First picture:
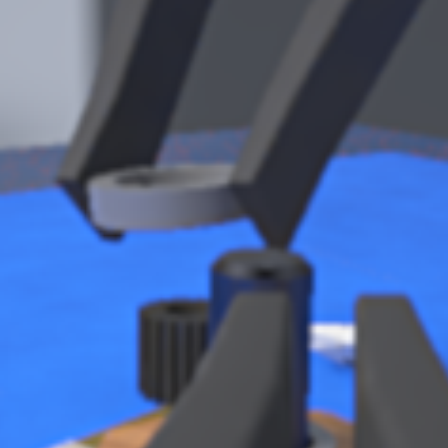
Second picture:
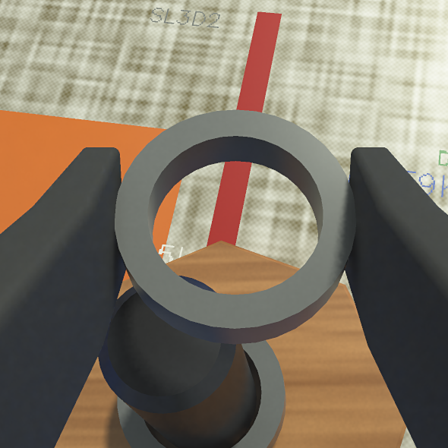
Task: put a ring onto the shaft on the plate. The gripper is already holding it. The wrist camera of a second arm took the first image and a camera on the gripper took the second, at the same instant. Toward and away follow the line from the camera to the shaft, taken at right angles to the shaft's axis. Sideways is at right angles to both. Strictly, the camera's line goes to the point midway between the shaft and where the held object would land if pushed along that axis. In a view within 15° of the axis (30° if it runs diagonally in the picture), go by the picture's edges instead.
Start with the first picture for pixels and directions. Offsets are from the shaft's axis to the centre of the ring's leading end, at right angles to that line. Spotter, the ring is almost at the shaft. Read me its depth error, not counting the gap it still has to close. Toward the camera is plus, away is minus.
+5.1 mm
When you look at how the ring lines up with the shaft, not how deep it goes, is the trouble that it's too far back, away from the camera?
No
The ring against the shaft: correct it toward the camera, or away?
away
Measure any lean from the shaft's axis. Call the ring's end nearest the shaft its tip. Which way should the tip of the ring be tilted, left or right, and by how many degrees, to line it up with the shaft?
Left, 5 degrees
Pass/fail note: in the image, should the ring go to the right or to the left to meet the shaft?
To the right
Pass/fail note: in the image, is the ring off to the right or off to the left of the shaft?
Off to the left
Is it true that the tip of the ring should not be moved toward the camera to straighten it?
Yes
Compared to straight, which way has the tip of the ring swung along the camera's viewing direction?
Toward the camera
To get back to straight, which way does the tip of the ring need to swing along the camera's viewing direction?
Away from the camera
